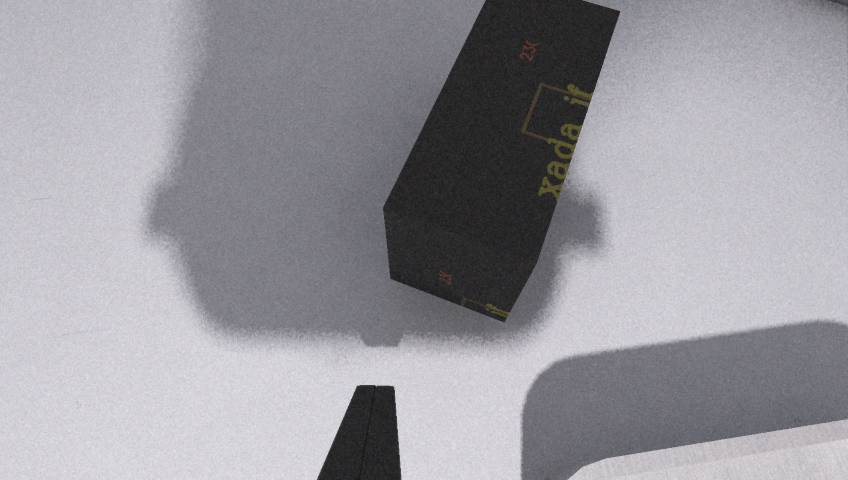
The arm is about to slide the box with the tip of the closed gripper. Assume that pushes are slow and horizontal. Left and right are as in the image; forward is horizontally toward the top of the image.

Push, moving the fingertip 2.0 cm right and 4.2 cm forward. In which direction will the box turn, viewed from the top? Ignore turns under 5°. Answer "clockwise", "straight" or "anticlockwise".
straight

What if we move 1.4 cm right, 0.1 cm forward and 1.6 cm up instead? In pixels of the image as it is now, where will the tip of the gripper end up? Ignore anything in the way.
(431, 383)
